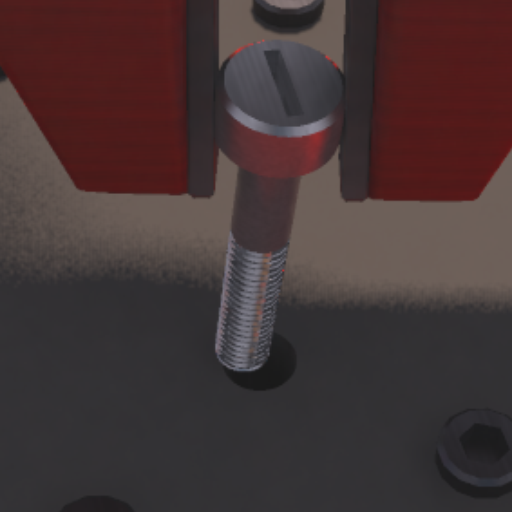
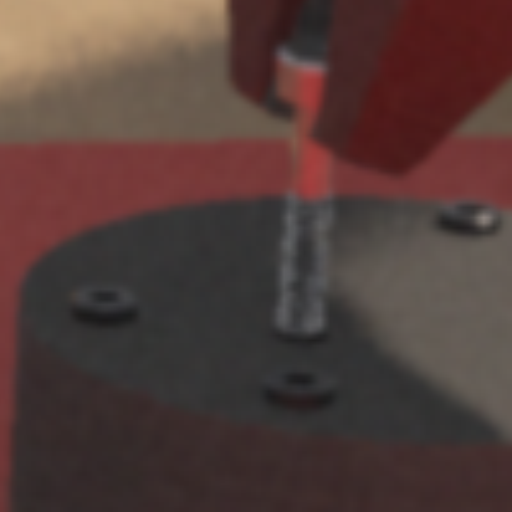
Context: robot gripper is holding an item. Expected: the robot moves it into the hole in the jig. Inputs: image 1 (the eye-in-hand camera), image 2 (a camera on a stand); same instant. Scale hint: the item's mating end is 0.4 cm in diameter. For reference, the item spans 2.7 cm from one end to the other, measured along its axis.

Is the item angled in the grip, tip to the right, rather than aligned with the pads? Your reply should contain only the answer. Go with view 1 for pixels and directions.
no
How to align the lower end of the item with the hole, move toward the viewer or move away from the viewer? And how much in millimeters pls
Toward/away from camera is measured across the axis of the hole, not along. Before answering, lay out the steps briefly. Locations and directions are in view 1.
View 1: tip at (242, 350), hole at (259, 359)
View 2: tip at (299, 326), hole at (300, 334)
Let g be the gap along the axis, d the offset away from view 1's camera, and s the offset to the right in view 1
s ≈ -1.2 mm
In view 1 it looks 0.7 mm out along the axis: 0.59 g + 0.81 d + 0.01 s = 0.7
In view 2 it looks 0.8 mm out along the axis: 0.94 g + 0.16 d - 0.29 s = 0.8
Solving: g = 0.4 mm, d = 0.6 mm
So: toward, 0.6 mm
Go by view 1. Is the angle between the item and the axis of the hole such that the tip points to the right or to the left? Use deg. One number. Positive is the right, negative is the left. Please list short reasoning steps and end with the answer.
Tip at (242, 350)
20 mm back along its center line: (270, 166)
If it were straight, that would be at (241, 154)
The difference has a component of 28.8 px to the right
At about 16.47 px/mm, that's 28.8 / 16.47 = 1.7 mm
Its tail end leans asin(1.7 / 20) = 5° that way, so its tip points to the left
So: -5
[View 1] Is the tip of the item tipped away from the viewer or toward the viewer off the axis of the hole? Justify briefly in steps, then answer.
If it were straight, the item would be seen about 36° from end-on
It's seen about 34° from end-on
Its tail end leans 36 - 34 = 2° toward the viewer, so its tip points away from the viewer
So: away
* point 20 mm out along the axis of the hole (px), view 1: (261, 165)
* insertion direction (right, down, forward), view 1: [-0.03, 0.64, 0.76]
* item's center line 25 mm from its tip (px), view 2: (319, 74)
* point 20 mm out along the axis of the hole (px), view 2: (315, 126)
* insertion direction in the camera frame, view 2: [-0.04, 0.93, 0.38]
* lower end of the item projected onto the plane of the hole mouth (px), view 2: (299, 329)
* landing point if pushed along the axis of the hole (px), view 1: (242, 352)
